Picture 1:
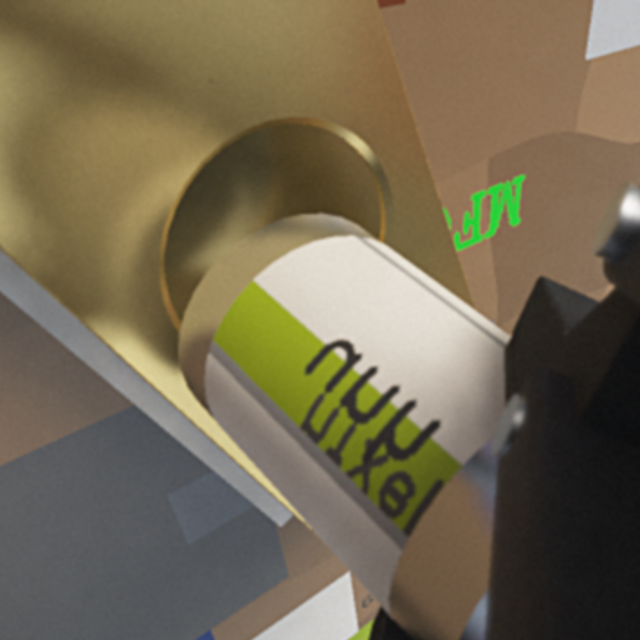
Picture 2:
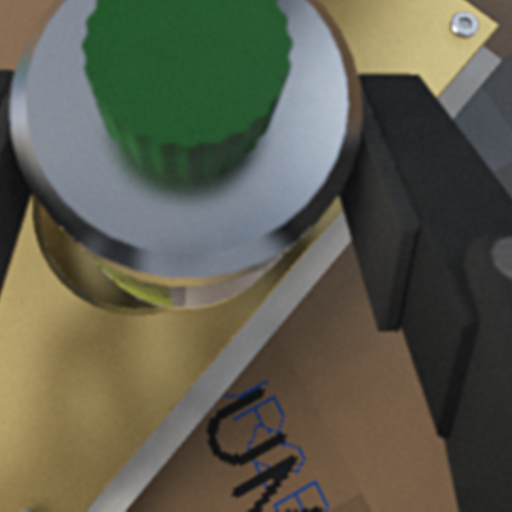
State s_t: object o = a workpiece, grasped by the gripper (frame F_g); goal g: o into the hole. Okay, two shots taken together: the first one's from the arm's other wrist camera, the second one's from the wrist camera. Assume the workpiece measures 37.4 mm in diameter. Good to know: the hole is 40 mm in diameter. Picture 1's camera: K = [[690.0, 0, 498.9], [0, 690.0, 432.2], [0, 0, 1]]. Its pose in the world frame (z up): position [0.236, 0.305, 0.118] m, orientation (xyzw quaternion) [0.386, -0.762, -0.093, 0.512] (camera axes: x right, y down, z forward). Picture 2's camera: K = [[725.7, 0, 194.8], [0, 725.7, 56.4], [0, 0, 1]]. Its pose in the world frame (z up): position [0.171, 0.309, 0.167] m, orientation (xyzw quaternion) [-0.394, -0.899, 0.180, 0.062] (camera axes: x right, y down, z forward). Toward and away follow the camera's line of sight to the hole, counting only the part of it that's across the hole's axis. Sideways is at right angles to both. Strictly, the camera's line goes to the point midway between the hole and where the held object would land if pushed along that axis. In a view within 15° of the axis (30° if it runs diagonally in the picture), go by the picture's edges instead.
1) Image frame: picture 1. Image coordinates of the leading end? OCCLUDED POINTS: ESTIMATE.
(287, 320)

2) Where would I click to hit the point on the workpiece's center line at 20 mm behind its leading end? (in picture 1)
(363, 387)

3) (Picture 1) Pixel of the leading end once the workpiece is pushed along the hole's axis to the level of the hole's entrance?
(268, 304)

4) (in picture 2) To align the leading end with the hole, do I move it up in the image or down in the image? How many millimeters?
1.9 mm up

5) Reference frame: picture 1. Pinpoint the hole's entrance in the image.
(291, 255)

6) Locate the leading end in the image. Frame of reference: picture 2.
(185, 202)

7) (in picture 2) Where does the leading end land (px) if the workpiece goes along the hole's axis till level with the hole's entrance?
(186, 208)

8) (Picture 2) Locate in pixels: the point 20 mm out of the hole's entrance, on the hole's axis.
(130, 175)

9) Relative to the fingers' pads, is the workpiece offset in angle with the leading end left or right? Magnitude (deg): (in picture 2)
0°

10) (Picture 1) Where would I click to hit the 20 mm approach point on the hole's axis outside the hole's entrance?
(368, 311)

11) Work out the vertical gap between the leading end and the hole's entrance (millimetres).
5.7

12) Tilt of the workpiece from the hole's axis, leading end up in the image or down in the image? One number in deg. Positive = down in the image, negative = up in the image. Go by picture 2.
0

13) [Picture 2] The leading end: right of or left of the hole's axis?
right

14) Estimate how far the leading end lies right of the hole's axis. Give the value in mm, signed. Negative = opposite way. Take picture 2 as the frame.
8.7

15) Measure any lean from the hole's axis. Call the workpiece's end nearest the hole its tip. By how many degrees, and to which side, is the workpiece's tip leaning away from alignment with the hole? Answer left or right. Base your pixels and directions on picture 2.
3 degrees, left

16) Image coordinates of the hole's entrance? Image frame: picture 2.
(141, 198)
